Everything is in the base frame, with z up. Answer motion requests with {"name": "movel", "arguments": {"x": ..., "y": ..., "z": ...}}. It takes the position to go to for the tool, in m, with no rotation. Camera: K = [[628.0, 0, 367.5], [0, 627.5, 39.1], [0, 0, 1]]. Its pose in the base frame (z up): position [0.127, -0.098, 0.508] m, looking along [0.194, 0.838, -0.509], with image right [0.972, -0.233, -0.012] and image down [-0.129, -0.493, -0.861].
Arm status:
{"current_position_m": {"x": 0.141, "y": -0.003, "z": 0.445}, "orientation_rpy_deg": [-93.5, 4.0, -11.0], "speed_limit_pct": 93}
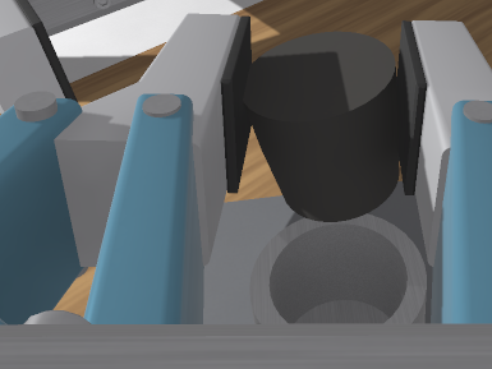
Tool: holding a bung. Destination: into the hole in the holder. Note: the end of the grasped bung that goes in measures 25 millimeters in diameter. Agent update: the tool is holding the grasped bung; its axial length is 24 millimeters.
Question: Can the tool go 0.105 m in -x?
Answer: {"name": "movel", "arguments": {"x": 0.036, "y": -0.003, "z": 0.445}}
